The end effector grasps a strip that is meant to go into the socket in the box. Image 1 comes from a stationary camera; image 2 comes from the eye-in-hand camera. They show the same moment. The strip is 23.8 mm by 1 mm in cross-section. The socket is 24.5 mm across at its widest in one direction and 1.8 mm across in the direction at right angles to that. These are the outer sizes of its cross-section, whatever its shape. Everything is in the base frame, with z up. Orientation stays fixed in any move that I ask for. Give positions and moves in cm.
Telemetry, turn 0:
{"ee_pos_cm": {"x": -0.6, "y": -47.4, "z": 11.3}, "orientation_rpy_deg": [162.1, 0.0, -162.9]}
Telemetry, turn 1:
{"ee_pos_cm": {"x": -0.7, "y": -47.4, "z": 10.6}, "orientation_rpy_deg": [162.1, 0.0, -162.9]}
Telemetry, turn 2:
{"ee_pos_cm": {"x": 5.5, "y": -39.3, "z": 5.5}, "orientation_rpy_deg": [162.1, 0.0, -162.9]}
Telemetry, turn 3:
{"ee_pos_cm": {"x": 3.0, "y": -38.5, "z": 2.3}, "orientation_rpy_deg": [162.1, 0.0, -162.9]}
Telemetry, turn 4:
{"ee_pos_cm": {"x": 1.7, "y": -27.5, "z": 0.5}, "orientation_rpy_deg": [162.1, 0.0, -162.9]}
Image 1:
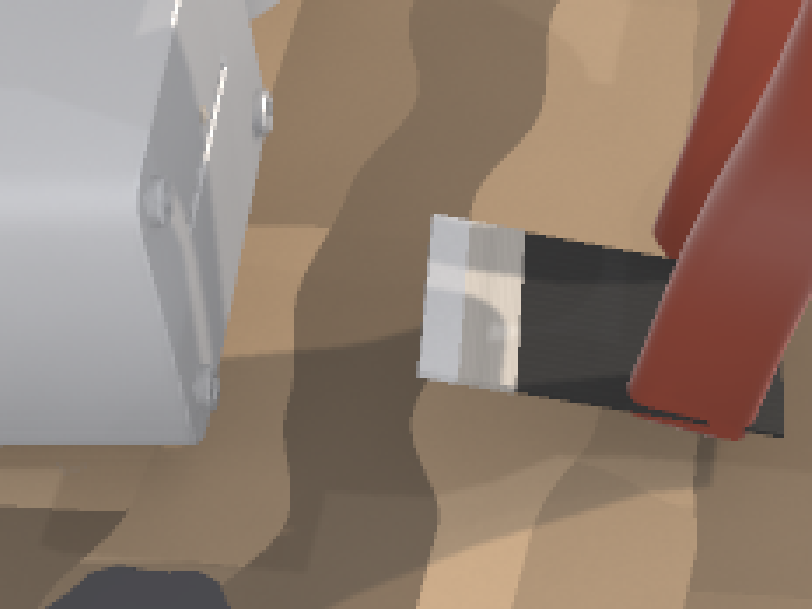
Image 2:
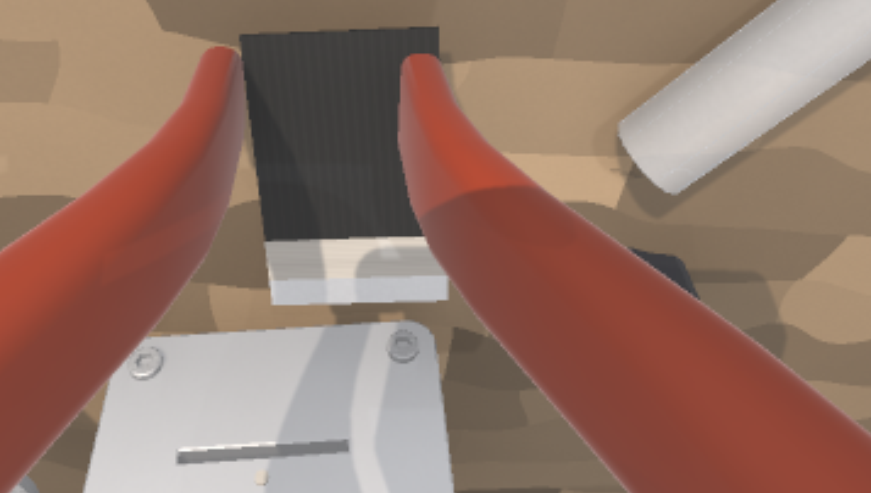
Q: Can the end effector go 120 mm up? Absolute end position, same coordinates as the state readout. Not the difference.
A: {"x": 1.7, "y": -27.5, "z": 12.5}
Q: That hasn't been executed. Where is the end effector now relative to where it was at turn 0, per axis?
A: {"x": 2.3, "y": 19.9, "z": -10.8}
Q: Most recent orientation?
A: [162.1, 0.0, -162.9]
